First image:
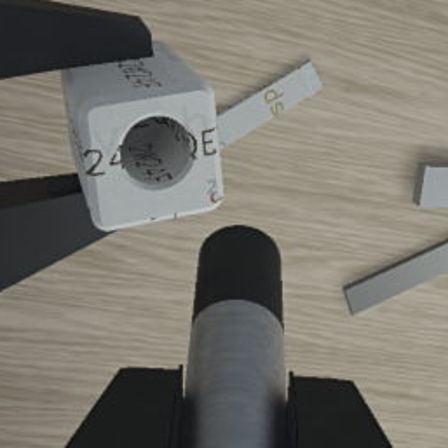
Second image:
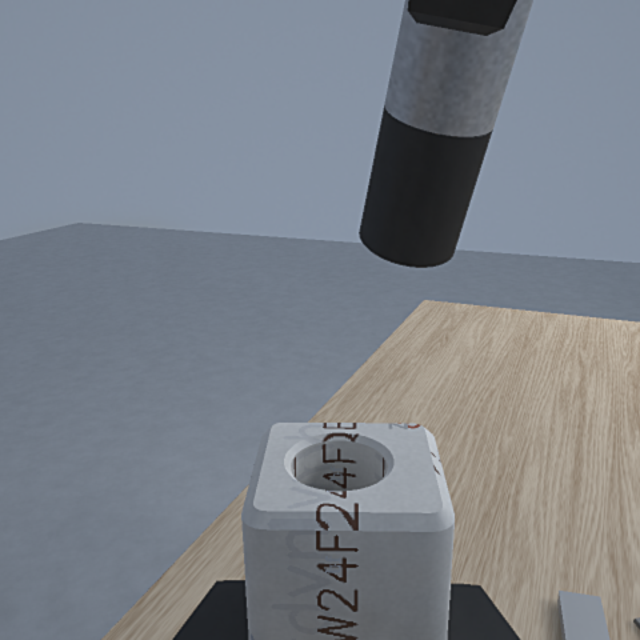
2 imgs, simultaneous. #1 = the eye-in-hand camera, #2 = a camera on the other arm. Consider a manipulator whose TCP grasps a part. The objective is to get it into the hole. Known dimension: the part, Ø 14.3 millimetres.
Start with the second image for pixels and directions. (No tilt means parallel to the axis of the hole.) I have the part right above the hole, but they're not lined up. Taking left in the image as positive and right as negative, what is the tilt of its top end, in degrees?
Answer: -10°
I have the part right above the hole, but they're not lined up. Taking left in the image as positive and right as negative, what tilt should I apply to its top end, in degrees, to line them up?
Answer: 10°
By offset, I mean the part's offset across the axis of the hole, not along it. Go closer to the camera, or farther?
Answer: Closer.
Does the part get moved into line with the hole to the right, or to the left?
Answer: left
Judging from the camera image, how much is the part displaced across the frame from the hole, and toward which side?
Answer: 9.6 mm toward the right
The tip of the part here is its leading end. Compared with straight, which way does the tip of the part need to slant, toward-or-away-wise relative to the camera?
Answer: Toward the camera
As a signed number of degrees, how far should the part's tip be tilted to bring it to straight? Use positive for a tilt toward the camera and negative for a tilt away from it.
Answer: +19°
